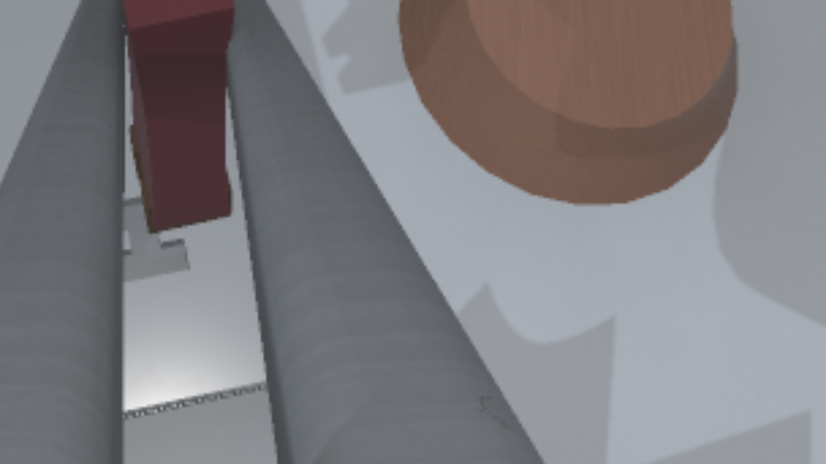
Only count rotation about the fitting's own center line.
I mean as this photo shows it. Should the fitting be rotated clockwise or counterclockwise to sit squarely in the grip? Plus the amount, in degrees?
9 degrees clockwise
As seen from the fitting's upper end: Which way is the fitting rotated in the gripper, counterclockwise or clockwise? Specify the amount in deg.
9 degrees counterclockwise
